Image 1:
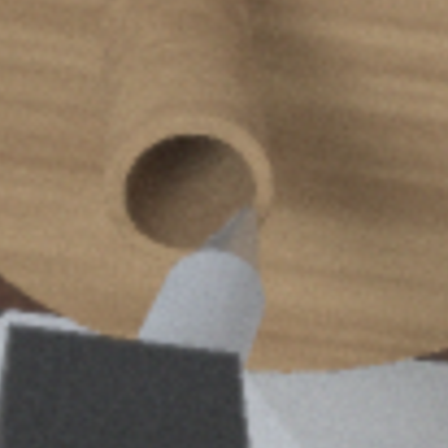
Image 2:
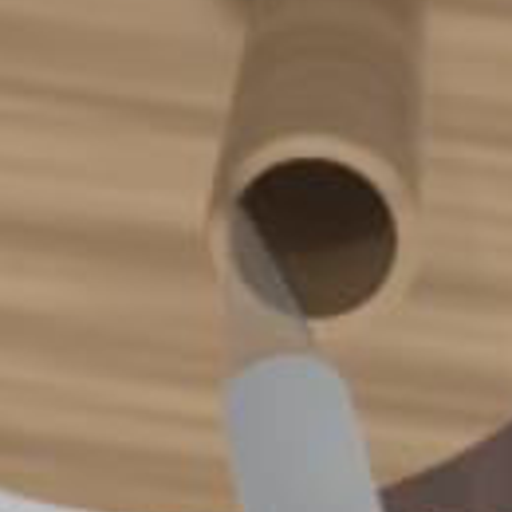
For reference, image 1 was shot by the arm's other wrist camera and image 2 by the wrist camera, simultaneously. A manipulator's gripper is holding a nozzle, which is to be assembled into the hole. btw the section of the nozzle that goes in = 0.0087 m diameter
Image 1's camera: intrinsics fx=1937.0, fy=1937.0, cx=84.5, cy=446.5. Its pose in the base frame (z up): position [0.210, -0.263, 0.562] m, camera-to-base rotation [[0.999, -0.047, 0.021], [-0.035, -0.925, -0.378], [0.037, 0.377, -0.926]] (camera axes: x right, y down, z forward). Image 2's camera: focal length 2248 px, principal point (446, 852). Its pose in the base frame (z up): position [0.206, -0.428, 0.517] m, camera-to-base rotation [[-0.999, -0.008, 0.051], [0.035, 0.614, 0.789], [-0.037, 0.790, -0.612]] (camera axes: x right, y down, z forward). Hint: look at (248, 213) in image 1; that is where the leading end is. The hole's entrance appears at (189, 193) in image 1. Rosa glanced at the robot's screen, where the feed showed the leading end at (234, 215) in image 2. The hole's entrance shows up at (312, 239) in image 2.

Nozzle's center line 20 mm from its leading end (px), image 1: (221, 279)
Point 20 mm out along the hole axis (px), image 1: (198, 297)
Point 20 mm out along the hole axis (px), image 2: (300, 344)
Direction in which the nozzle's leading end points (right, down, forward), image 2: [-0.20, -0.74, 0.64]
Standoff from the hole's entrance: 0 mm
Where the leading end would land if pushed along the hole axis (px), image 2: (235, 213)
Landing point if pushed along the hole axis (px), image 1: (248, 211)

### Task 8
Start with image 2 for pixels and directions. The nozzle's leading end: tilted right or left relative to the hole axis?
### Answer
Left

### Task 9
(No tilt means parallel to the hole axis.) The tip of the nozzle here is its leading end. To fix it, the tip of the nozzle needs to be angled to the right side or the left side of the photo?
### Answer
It needs to be angled to the right side.

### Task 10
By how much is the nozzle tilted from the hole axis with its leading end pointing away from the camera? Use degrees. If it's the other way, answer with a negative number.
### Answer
-9

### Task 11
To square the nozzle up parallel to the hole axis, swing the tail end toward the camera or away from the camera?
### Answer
Toward

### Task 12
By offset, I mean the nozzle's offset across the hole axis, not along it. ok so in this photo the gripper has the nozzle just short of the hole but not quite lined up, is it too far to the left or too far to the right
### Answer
too far to the left

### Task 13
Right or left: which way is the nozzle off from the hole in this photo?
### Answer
It's off to the left.
